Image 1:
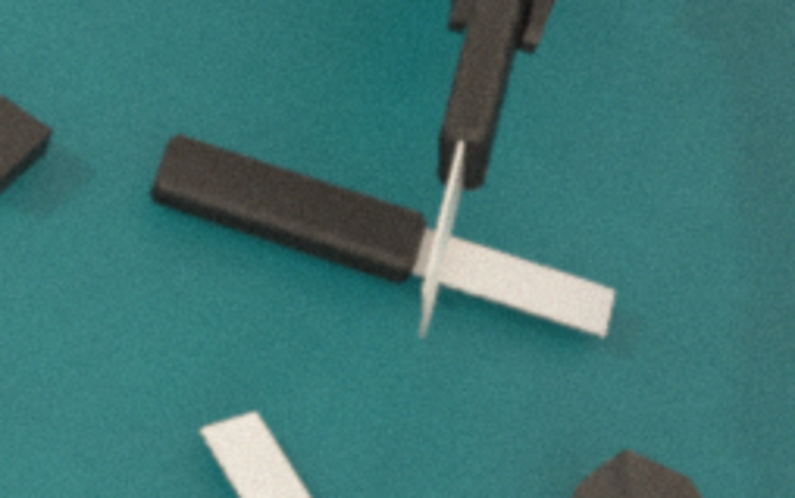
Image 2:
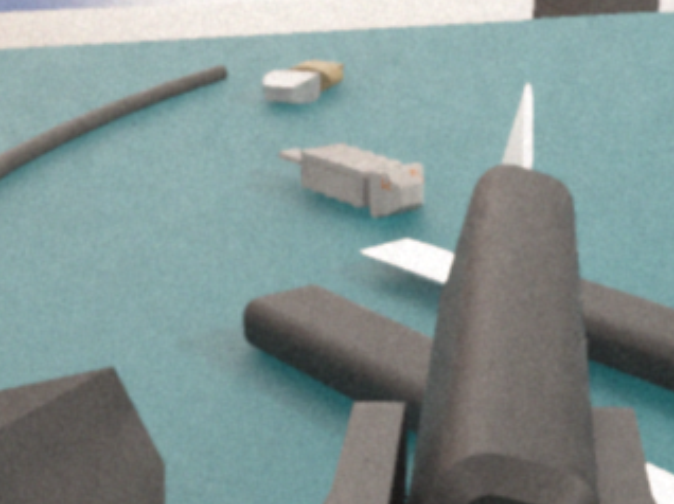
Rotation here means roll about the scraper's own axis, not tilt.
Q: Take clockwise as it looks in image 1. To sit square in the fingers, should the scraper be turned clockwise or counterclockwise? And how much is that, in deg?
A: Clockwise, 16°

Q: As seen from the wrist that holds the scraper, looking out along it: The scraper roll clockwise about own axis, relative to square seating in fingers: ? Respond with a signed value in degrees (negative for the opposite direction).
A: 16

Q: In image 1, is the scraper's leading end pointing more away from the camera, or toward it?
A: Toward

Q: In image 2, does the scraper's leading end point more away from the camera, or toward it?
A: Away
